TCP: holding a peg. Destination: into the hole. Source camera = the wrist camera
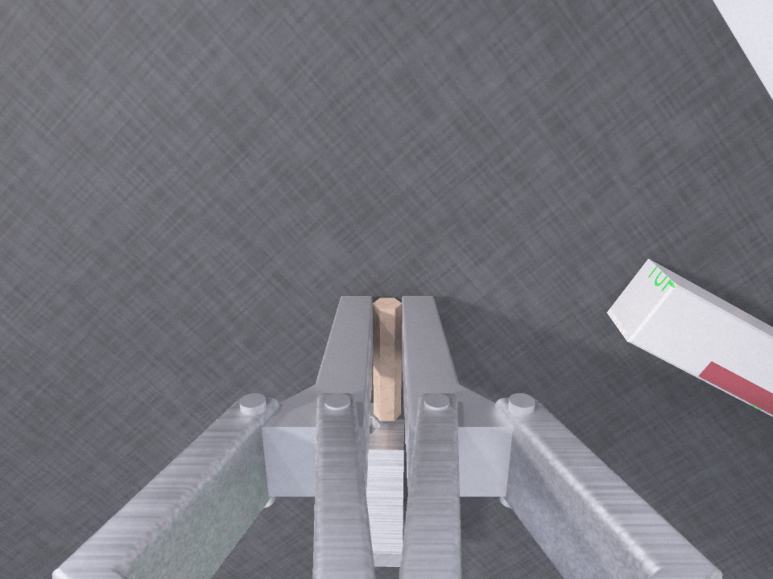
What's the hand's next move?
Move the peg 0.65 cm to the left and 0.27 cm toward the viewer. Then push it straight in.

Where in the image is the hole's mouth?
[364, 424]

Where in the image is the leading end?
[387, 413]

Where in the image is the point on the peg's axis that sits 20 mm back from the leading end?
[387, 351]

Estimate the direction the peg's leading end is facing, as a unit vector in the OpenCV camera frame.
[0.00, 0.91, 0.41]

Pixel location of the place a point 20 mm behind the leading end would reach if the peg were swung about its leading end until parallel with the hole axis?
[387, 351]

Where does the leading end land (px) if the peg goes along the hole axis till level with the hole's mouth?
[387, 418]
